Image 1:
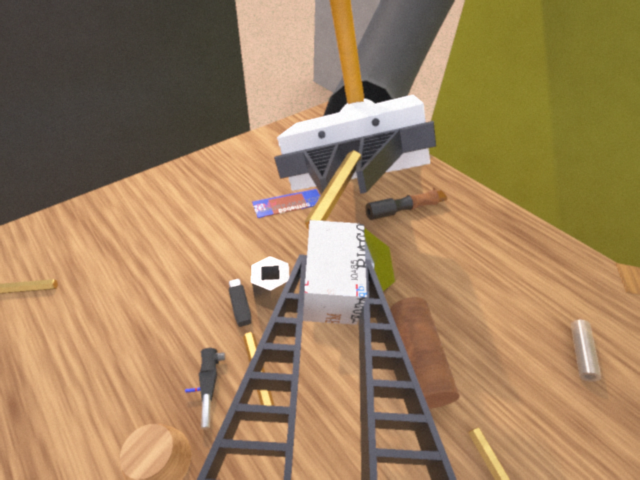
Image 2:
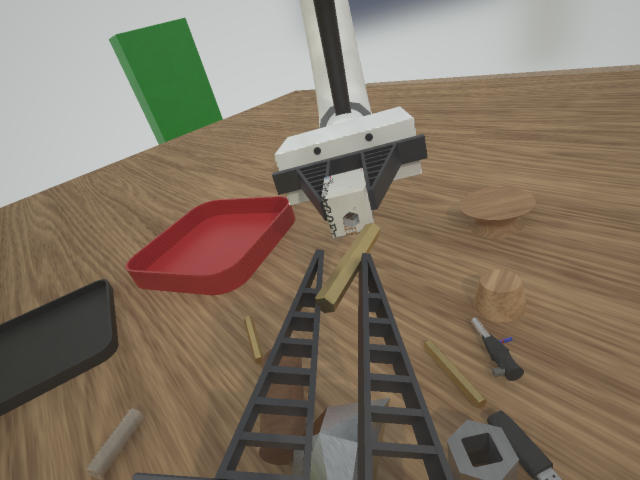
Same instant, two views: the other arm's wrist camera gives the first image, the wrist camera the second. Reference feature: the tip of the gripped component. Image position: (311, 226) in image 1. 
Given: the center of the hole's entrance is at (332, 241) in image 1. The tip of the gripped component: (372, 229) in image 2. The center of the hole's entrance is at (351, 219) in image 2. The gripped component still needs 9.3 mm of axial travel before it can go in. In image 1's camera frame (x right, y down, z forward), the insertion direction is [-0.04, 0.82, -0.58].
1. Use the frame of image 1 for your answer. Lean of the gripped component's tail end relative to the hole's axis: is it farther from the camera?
yes

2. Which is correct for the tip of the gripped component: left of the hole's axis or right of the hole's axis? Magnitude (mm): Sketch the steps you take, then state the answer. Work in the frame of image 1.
Tip at (311, 226), hole at (332, 241)
Gap along the axis ≈ 9.3 mm
Pushed straight in, it lands at (310, 244)
Its miss has a component of 21.5 px left
Scale that way ≈ 2.51 px/mm
Offset = 21.5 / 2.51 = 8.6 mm
Final answer: 8.6 mm left

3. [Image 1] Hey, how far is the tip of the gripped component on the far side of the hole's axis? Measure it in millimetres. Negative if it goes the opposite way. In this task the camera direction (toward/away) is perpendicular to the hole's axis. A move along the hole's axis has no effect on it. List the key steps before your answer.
Image 1: tip at (311, 226), hole at (332, 241)
Image 2: tip at (372, 229), hole at (351, 219)
Let g be the gap along the axis, d the offset away from image 1's camera, and s the offset to the right in image 1
s ≈ -8.6 mm
In image 1 it looks 6.2 mm out along the axis: 0.8 g - 0.6 d - 0.02 s = 6.2
In image 2 it looks 4.6 mm out along the axis: 0.38 g + 0.91 d + 0.14 s = 4.6
Solving: g = 9.4 mm, d = 2.5 mm
Final answer: +2.5

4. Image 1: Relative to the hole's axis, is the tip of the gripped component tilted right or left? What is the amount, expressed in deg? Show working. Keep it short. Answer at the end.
Tip at (311, 226)
50 mm back along its center line: (354, 157)
If it were straight, that would be at (317, 148)
The difference has a component of 37.7 px right
At about 2.03 px/mm, that's 37.7 / 2.03 = 18.6 mm
Its tail end leans asin(18.6 / 50) = 22° that way, so its tip points left
Final answer: 22 deg left

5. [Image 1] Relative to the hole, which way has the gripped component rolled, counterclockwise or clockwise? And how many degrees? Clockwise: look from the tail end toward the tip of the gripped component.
17 deg clockwise
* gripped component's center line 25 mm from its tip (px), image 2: (352, 261)
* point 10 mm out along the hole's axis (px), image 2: (351, 228)
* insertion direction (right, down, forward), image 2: [0.07, -0.46, 0.88]
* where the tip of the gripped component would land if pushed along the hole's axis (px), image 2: (371, 221)

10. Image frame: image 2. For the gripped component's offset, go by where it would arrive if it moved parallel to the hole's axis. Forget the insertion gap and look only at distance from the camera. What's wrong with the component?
Too far from the camera.

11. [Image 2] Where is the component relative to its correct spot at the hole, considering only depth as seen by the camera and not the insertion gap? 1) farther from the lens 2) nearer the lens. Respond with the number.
1
